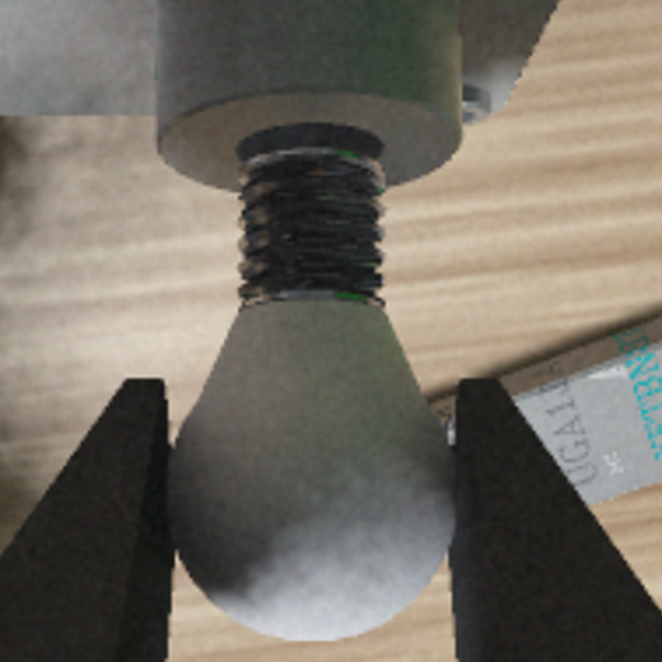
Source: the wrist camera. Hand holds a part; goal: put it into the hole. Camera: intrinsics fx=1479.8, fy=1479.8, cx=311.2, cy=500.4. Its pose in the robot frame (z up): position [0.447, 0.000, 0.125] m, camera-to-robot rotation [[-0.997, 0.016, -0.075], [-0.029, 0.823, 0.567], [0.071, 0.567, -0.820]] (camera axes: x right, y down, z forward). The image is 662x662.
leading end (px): (311, 170)
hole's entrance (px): (309, 150)
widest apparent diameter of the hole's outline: 149 px
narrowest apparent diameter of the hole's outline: 53 px
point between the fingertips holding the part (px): (311, 451)
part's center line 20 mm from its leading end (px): (311, 418)
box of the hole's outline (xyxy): [235, 122, 384, 175]
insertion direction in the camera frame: [-0.03, -0.99, 0.12]
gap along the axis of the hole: 4 mm
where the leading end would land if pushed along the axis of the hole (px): (310, 121)
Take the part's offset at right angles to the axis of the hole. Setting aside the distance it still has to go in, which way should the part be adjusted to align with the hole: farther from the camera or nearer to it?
Farther
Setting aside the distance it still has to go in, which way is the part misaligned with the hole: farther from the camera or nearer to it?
Nearer
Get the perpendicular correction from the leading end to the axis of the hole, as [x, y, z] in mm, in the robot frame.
[-0.4, 4.3, -4.9]
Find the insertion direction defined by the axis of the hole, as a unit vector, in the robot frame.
[0.00, -0.75, -0.66]
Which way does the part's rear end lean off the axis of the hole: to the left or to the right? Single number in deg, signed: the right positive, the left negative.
-1
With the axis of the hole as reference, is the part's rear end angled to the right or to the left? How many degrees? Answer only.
1° left
